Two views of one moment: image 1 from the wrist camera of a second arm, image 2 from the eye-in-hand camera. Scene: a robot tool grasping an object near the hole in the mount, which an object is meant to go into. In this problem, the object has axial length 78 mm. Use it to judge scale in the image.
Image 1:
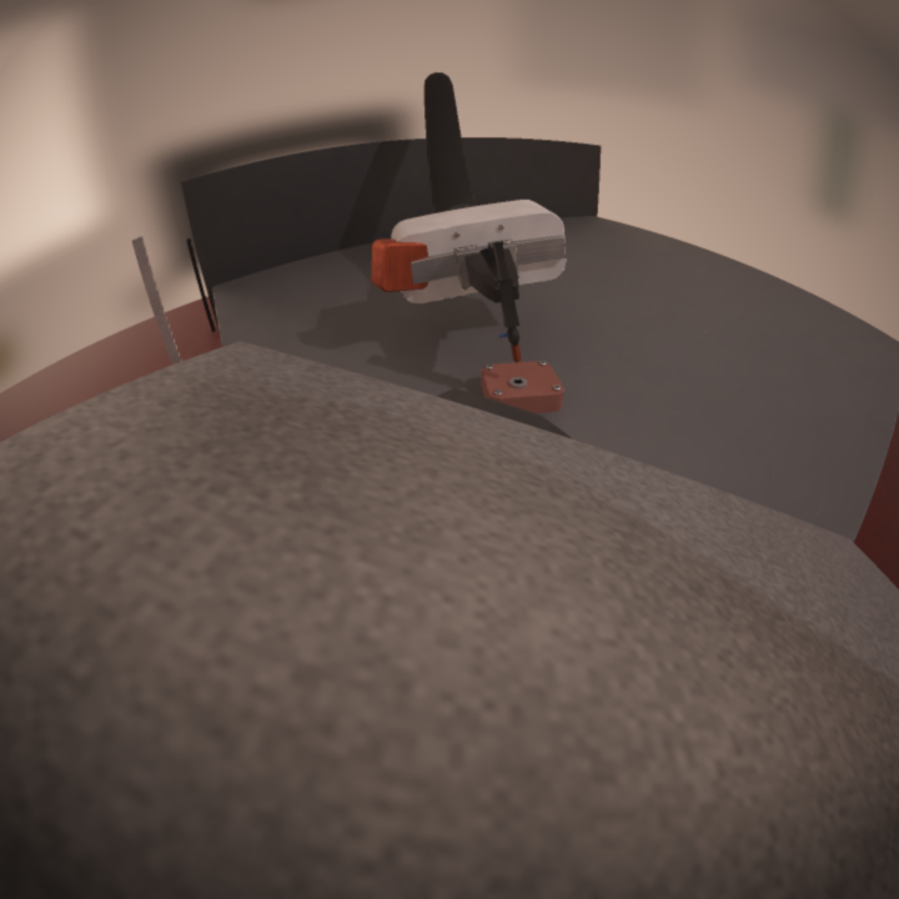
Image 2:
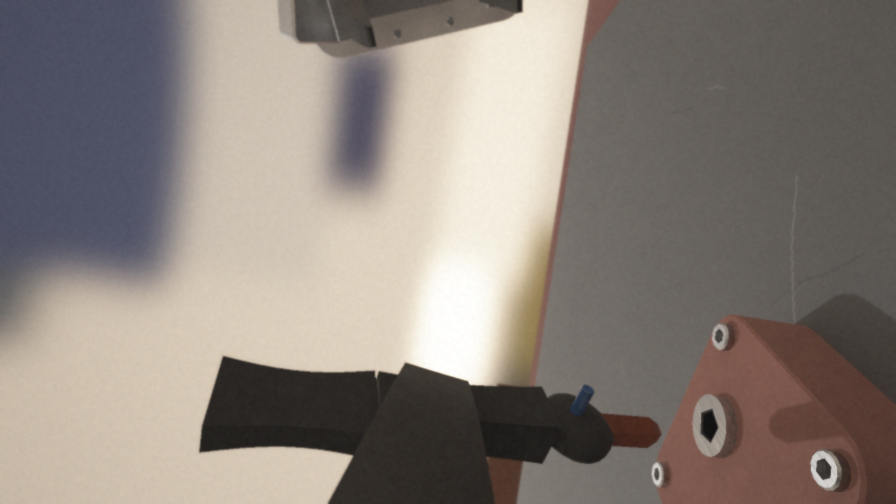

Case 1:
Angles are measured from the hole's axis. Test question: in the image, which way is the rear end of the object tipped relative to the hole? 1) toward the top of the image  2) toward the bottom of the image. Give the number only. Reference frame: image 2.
2
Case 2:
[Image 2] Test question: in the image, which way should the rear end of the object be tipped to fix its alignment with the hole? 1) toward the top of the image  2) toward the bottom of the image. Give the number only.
1
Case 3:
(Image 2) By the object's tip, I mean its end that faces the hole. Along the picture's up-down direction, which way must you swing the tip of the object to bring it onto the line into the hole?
Downward
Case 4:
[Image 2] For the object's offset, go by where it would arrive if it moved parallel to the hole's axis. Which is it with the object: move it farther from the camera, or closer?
Move it farther from the camera, 3.4 mm.
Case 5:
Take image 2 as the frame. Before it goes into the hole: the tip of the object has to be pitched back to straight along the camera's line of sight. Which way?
Toward the lens
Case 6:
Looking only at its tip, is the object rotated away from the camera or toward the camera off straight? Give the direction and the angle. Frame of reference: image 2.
Away from the camera, 16°
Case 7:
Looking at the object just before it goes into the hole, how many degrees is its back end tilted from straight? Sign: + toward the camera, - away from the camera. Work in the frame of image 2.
+16°
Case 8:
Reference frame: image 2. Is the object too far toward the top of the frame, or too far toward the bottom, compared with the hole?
Too far toward the bottom
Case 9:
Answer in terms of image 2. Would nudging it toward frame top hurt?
No
